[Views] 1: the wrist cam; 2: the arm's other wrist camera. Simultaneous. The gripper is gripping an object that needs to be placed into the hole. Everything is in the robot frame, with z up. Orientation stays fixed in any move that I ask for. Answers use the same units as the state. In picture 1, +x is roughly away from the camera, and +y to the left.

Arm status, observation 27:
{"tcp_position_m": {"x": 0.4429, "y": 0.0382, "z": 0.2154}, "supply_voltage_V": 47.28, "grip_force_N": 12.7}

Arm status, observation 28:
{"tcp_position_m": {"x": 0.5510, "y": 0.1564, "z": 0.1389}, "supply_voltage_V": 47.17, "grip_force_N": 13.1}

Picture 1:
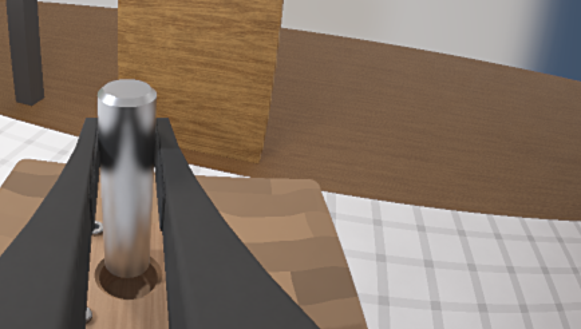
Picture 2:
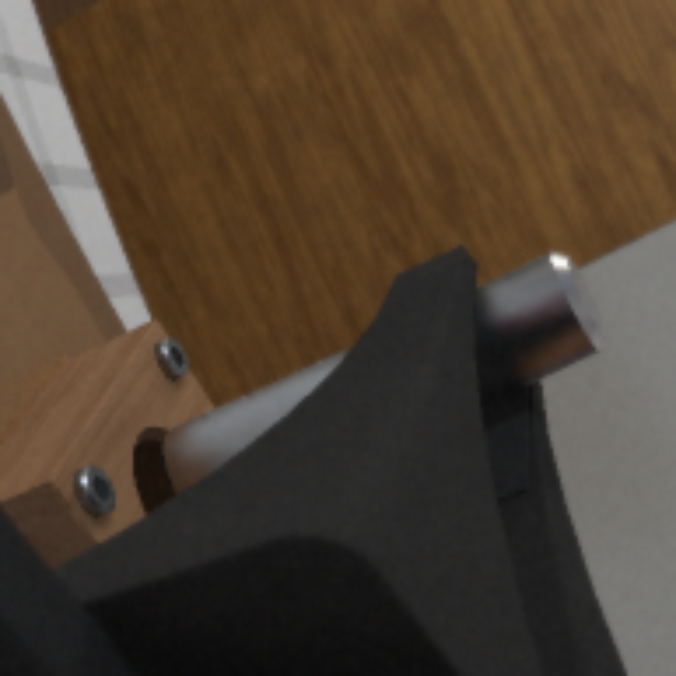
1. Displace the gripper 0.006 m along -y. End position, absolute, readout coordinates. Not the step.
{"x": 0.5510, "y": 0.1504, "z": 0.1389}

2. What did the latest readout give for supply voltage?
47.17 V

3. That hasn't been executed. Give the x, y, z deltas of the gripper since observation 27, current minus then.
{"x": 0.1081, "y": 0.1182, "z": -0.0765}
